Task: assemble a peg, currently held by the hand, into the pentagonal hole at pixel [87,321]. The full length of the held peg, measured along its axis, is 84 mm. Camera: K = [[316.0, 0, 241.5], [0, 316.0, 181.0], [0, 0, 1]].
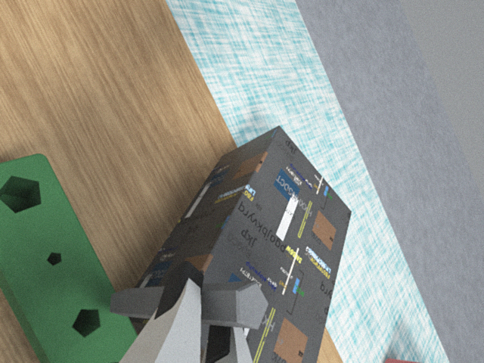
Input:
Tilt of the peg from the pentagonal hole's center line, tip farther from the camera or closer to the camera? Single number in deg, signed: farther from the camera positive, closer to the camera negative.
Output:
0

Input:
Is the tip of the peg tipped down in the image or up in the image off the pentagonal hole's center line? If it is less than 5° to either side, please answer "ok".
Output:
ok
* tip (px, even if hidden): (121, 302)
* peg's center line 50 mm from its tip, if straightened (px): (180, 303)
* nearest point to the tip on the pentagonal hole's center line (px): (95, 323)
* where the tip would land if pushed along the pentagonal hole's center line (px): (112, 302)
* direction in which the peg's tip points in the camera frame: [-0.65, 0.27, 0.71]

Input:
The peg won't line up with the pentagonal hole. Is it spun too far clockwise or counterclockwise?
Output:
It's spun 22° too far counterclockwise.

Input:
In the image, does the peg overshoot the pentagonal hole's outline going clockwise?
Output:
No.
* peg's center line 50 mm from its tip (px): (180, 303)
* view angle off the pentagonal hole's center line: 17°

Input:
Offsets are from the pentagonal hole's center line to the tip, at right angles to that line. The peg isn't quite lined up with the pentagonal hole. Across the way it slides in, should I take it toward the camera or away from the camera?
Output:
toward
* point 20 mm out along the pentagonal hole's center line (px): (103, 324)
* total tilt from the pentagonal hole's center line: 0°
